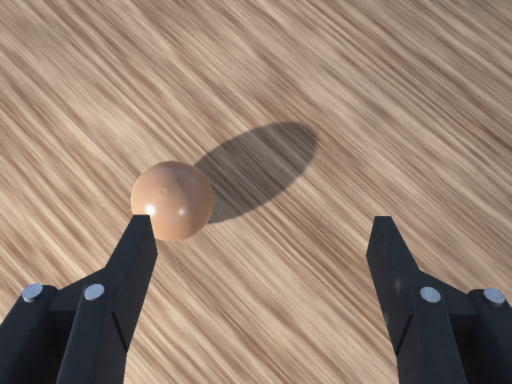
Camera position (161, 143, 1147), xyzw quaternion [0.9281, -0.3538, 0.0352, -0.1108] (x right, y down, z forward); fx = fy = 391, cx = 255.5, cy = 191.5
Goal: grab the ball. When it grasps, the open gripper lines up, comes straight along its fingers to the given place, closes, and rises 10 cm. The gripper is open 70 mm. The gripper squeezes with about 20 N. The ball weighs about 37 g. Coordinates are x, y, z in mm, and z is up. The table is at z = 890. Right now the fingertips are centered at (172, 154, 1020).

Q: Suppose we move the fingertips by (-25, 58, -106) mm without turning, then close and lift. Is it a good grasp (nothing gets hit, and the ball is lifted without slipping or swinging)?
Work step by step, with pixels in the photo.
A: Open fingertips: (108, 213) and (224, 214)
Their height above the table: 24 mm
Way in: clear.
The fingers overlap it by 18 mm from their tips.
Width at the pads: 46 mm
Once gripped, the pads press on it about 20° from head-on.
Weight: about 37 g
Center of mass: (173, 200)
The pads can hold that.
Answer: Yes

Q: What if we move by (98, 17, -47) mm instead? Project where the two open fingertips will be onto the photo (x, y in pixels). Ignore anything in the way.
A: (317, 86) and (462, 87)

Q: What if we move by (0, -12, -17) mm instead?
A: (187, 266) and (381, 268)
